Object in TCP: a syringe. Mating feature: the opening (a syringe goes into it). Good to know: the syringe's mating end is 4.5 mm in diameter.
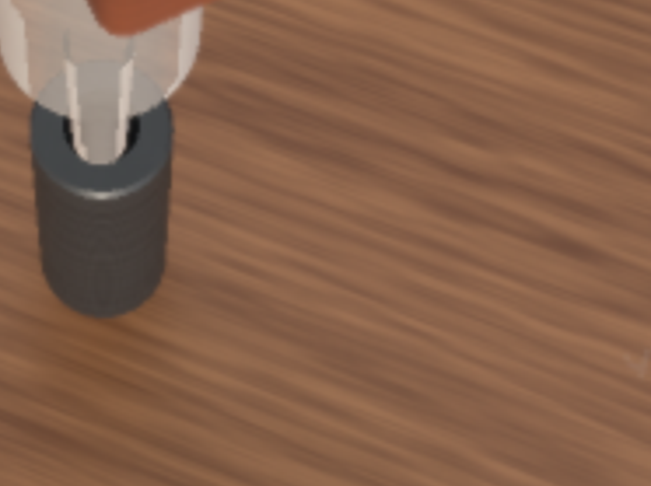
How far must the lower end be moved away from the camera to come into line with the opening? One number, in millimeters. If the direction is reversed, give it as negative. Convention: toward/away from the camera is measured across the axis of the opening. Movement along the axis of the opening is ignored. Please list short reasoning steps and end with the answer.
Lower end at (99, 139), opening at (101, 125)
Gap along the axis ≈ 25.5 mm
Pushed straight in, it lands at (101, 254)
Its miss has a component of 128.8 px towards the camera
Scale that way ≈ 12.35 px/mm
Offset = 128.8 / 12.35 = 10.4 mm
Answer: +10.4
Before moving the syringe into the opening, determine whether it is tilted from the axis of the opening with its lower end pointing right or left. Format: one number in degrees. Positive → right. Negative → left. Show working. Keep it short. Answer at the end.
Lower end at (99, 139)
10 mm back along its center line: (99, 83)
If it were straight, that would be at (98, 85)
The difference has a component of 0.4 px right
At about 15.47 px/mm, that's 0.4 / 15.47 = 0.0 mm
Its rear end leans asin(0.0 / 10) = 0° that way
Answer: 0
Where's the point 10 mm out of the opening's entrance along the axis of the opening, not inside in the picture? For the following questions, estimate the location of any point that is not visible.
(100, 79)
